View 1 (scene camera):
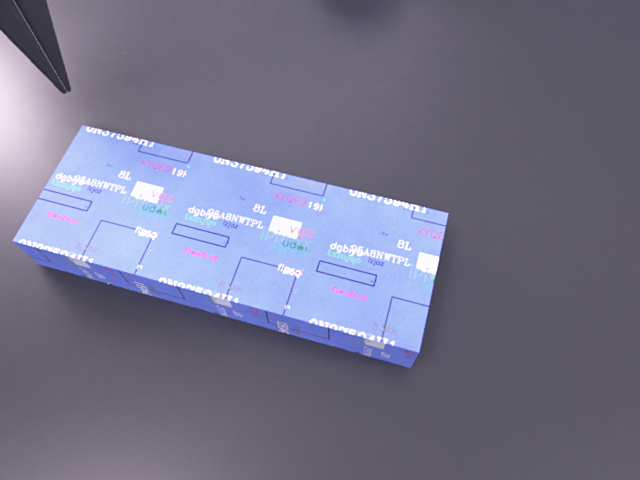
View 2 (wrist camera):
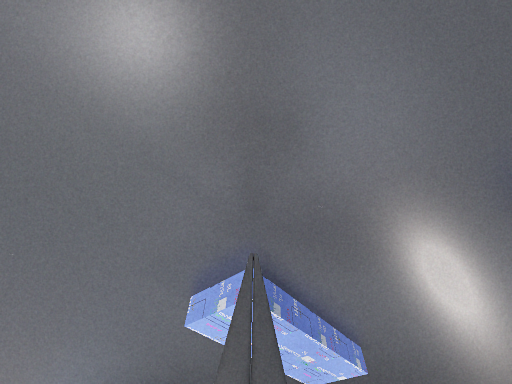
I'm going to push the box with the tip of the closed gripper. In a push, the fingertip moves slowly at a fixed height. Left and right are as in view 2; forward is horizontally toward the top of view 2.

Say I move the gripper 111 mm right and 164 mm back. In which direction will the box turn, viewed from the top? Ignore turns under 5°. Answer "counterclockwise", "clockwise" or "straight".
straight
